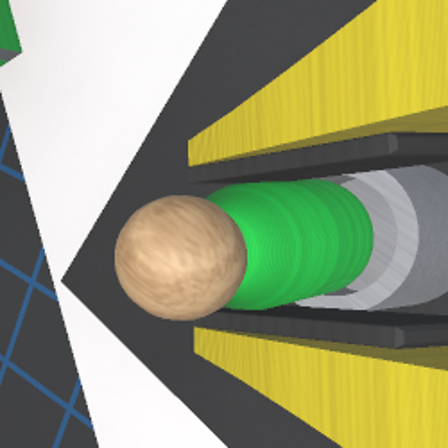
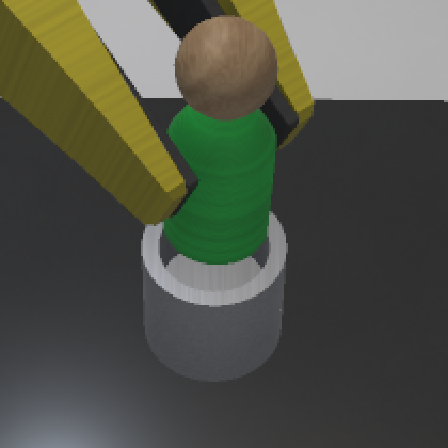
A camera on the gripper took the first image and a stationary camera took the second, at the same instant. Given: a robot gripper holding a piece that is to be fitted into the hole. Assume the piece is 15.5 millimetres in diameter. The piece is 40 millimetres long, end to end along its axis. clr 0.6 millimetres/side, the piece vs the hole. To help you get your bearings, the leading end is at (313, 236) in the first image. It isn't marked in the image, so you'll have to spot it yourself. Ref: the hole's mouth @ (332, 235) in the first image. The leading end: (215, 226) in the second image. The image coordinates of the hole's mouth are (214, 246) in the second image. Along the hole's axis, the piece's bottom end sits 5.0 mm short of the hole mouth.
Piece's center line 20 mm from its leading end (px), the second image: (221, 133)
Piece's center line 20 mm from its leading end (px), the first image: (237, 248)
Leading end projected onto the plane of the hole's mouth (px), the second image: (215, 246)
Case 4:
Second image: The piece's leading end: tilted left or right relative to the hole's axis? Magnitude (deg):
Left, 2°
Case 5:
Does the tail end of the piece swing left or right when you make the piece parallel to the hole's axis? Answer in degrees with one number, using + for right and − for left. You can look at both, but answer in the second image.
-2
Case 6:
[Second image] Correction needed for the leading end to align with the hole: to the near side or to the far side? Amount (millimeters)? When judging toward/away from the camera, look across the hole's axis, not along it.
0.0 mm
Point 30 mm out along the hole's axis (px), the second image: (216, 115)
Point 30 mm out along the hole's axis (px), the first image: (210, 237)
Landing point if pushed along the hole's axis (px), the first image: (331, 236)
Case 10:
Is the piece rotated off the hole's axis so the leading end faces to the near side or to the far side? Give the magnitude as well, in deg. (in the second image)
Near side, 3°
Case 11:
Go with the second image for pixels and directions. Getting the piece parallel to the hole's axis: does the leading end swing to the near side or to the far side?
Far side
